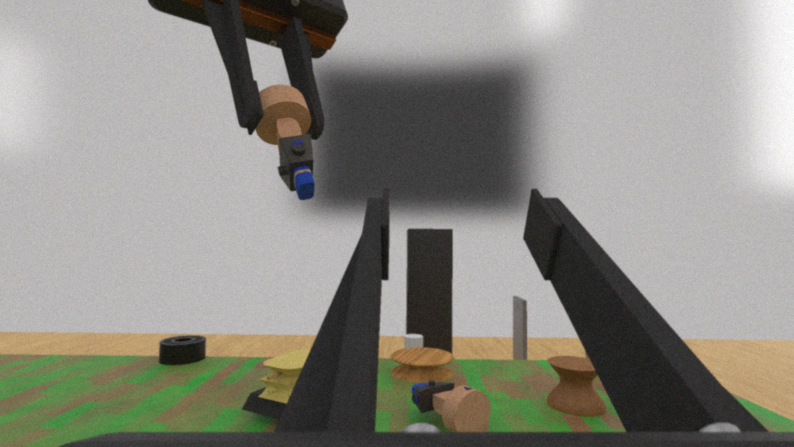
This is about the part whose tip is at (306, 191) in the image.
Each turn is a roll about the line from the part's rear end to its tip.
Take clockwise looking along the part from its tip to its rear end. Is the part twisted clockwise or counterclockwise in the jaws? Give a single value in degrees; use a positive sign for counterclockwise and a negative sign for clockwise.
24
